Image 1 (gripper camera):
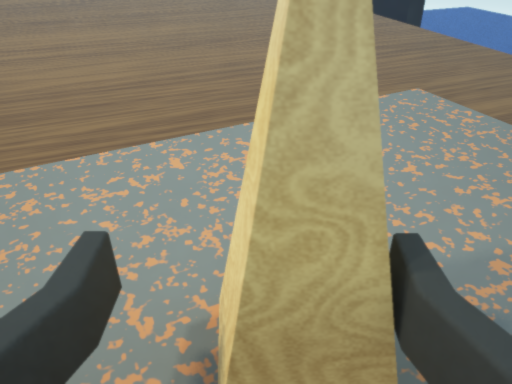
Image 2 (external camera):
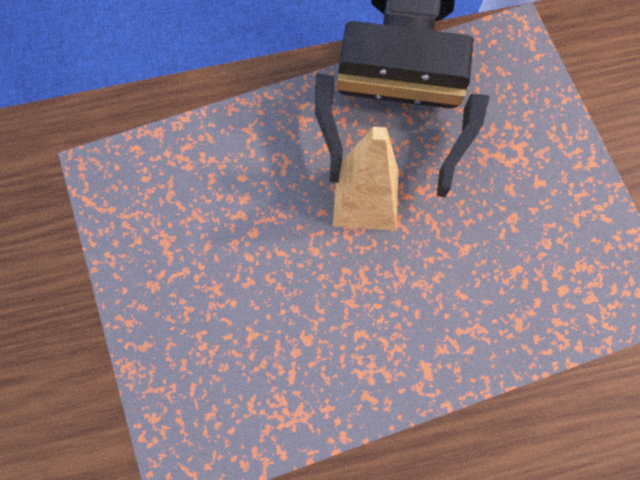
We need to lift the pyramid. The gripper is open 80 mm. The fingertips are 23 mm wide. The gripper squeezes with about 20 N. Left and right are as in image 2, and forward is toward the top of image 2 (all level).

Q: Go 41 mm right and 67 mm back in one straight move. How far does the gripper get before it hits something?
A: About 3 mm
